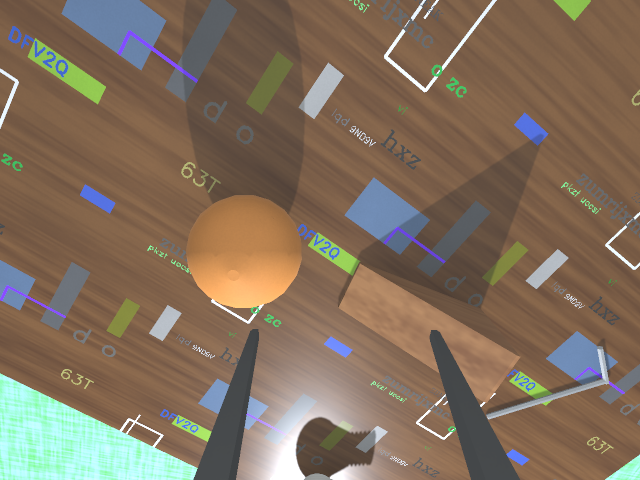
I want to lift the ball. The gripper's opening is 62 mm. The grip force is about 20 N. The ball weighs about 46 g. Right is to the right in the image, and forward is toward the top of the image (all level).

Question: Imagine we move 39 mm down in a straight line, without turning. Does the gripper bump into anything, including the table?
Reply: Yes.
